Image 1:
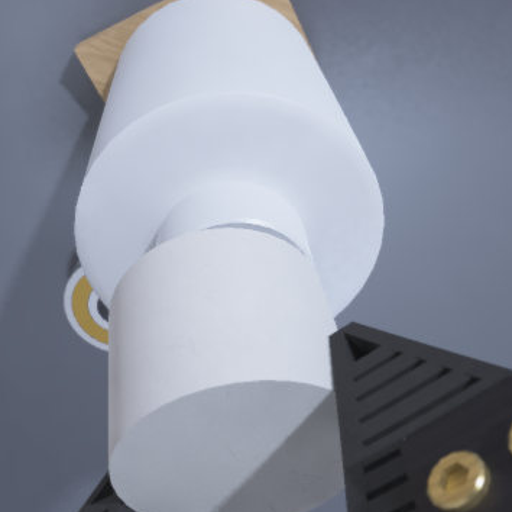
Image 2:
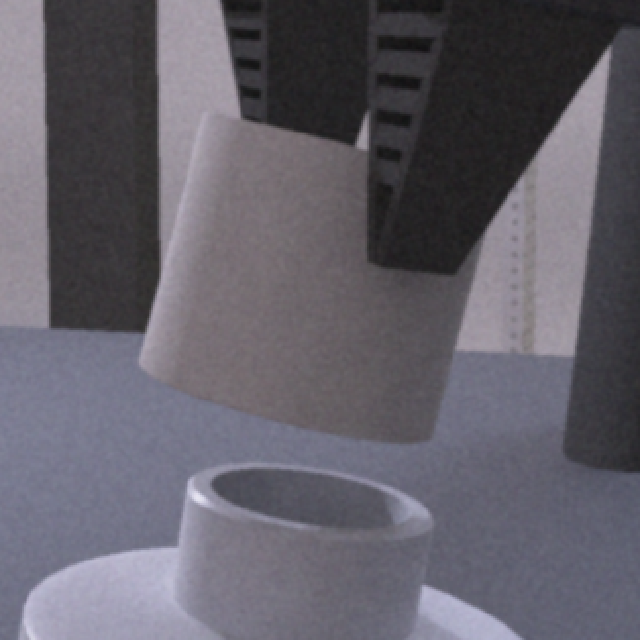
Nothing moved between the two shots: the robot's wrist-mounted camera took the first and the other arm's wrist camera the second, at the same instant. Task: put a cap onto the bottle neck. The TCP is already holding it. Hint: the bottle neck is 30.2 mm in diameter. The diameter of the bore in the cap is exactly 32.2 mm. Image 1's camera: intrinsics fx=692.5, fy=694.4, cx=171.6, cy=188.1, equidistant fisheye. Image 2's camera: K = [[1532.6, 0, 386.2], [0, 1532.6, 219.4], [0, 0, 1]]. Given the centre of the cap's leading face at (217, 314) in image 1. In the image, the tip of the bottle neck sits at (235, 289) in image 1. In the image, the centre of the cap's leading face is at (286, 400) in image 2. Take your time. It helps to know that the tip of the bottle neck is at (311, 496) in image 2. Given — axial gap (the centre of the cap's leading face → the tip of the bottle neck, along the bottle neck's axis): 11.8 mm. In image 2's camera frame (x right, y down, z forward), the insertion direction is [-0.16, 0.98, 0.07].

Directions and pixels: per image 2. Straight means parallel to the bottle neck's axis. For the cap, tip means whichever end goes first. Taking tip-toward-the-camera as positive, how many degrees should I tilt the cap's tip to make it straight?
-3 degrees

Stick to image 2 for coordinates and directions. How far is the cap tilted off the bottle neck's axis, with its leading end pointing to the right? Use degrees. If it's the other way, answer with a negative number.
-6

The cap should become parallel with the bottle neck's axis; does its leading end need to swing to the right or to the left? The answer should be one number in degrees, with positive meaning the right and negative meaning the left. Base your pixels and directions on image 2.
6

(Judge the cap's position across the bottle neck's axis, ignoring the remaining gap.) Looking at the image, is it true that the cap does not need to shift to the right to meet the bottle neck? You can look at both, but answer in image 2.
No

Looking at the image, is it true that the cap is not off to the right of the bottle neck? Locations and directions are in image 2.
Yes

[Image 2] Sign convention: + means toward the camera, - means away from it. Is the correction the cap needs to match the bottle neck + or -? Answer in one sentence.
The correction is -.

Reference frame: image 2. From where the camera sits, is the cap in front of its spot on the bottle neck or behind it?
in front
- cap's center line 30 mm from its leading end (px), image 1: (242, 462)
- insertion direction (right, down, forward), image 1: [0.02, -0.48, 0.88]
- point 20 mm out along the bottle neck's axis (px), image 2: (336, 336)
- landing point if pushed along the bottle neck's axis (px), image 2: (271, 495)
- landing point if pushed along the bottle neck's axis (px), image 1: (215, 273)
